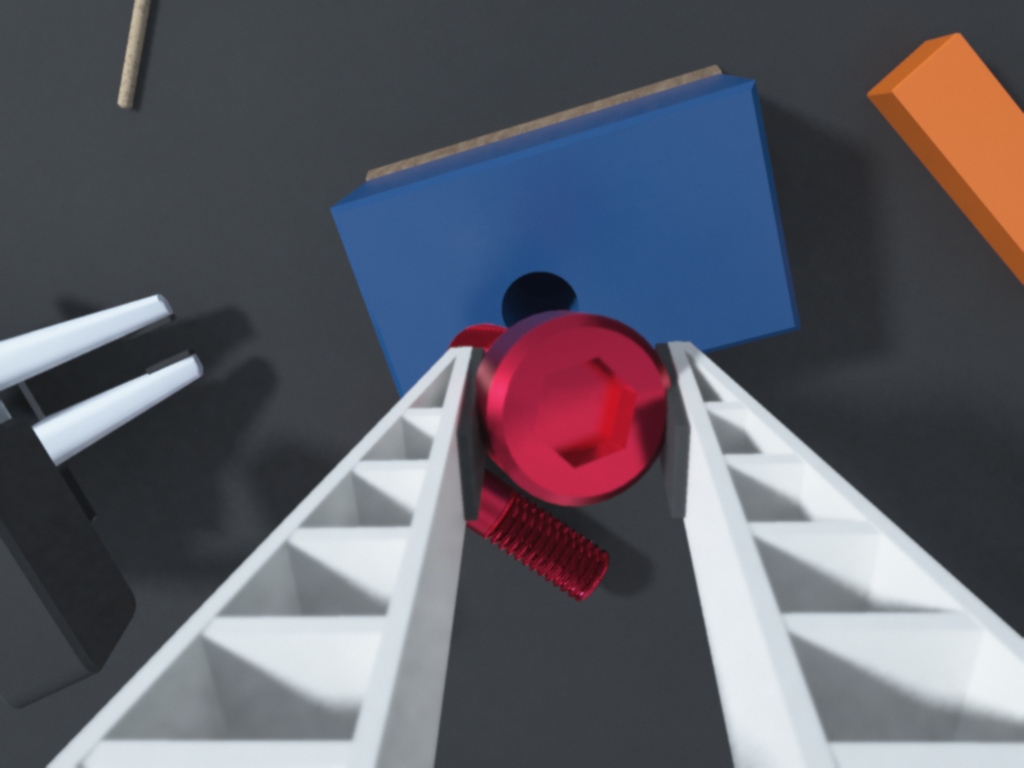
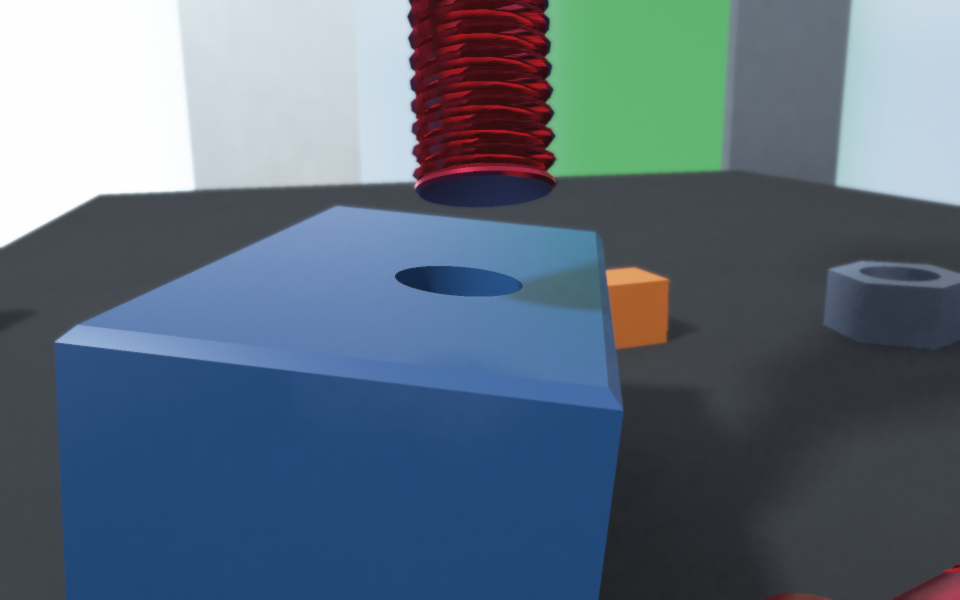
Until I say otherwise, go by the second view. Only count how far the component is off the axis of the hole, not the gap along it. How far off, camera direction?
16 mm too close to the camera.

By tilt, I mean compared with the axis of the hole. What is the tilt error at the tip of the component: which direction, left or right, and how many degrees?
Right, 6.7°

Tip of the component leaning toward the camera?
Yes

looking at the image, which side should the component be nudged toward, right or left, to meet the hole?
left
